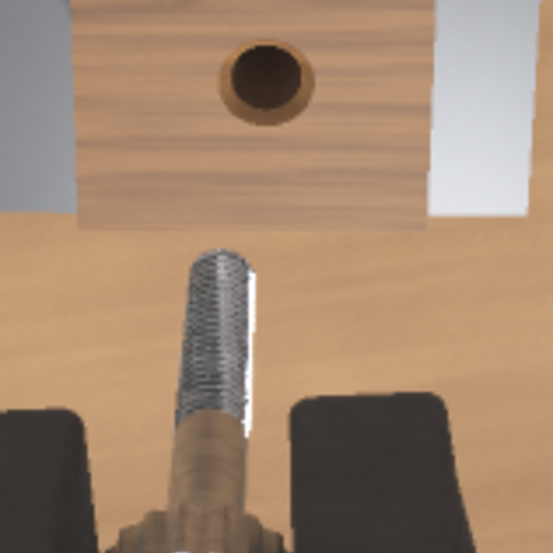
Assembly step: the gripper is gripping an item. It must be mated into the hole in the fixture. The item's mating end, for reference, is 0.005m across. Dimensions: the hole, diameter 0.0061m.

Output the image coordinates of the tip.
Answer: (222, 275)
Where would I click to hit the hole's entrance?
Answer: (266, 82)
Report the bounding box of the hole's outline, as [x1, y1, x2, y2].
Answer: [230, 50, 301, 114]
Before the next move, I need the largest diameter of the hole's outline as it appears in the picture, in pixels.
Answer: 72
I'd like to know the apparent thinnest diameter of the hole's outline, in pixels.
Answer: 65
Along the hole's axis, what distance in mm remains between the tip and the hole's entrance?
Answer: 21.7 mm
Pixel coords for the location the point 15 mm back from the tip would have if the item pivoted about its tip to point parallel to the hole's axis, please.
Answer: (218, 398)
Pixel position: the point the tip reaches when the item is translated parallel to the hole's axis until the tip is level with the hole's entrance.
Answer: (225, 137)
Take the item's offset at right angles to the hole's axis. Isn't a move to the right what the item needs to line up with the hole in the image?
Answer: Yes
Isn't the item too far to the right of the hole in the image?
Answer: No
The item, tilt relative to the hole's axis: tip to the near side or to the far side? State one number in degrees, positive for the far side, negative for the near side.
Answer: -2.7
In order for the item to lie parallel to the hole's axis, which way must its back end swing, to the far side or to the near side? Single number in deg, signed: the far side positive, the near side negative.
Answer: -2.7
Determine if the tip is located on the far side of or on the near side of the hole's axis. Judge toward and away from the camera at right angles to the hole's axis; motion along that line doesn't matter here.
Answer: far side
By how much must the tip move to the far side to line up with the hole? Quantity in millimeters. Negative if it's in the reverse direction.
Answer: -5.2
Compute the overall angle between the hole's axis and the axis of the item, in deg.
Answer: 3.1
